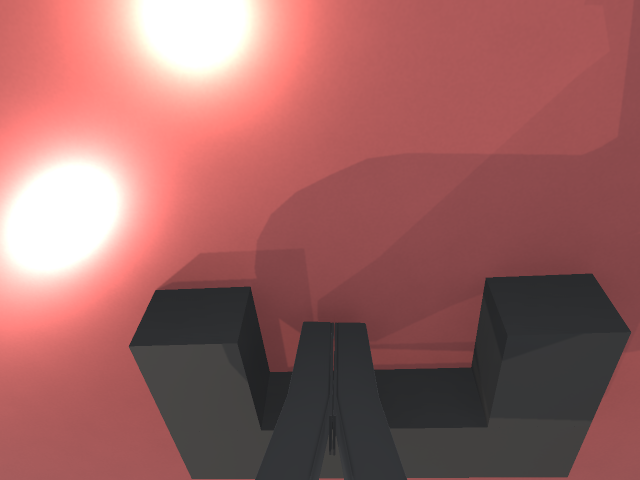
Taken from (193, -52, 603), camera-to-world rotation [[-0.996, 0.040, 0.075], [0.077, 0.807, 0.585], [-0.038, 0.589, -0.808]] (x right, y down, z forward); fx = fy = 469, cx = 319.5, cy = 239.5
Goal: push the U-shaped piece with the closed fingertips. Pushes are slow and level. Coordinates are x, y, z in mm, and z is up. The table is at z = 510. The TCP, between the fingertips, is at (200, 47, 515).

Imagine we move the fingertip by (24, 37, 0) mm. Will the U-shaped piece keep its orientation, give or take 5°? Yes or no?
No

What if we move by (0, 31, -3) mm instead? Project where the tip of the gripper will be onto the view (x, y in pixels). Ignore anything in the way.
(339, 402)

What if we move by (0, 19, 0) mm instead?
(337, 385)
